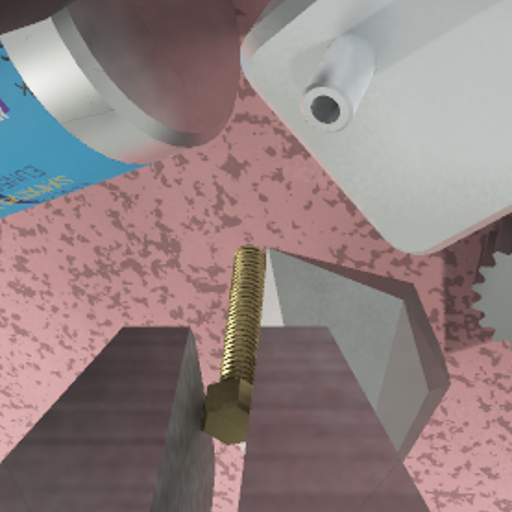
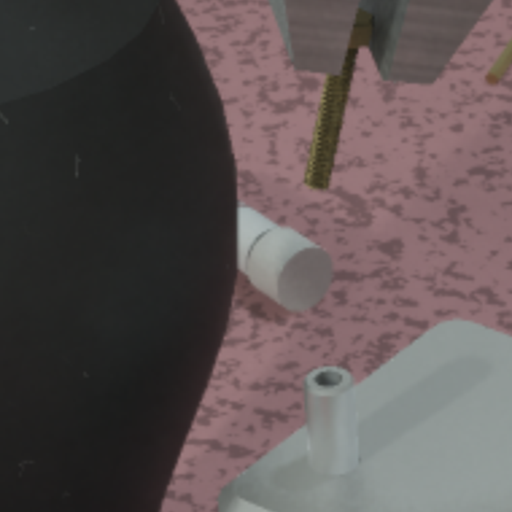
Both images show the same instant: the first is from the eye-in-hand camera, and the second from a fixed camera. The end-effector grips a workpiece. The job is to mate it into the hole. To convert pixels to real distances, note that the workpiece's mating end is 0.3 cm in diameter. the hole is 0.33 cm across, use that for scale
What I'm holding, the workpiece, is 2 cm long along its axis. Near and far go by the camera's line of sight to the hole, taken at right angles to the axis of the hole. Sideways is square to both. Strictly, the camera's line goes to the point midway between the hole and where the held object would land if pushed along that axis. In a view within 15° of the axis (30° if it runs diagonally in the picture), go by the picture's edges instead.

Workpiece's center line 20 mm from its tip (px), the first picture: (232, 421)
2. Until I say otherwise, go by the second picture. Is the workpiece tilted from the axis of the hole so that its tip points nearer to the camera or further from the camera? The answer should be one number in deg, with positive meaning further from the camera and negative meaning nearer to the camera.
-1
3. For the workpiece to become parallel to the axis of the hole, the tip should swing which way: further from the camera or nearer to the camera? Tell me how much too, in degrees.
Further, 1°
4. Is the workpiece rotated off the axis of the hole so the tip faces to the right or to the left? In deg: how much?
Left, 14°
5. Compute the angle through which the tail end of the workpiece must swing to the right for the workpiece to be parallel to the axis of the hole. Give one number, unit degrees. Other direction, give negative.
-14
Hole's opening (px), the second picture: (328, 378)
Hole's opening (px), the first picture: (325, 109)
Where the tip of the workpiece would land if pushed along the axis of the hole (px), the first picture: (325, 113)
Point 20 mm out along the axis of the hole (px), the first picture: (270, 215)
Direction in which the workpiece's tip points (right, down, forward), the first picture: [0.00, -0.76, 0.65]
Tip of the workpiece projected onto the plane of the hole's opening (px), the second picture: (328, 381)
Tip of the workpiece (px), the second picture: (316, 184)
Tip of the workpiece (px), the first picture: (250, 256)
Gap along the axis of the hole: 26.0 mm
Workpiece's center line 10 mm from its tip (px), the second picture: (333, 103)
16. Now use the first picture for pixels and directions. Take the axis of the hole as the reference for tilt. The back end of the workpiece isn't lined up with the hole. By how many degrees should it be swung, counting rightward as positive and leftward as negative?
-13°
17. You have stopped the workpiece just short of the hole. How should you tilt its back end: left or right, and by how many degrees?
Left, 13°
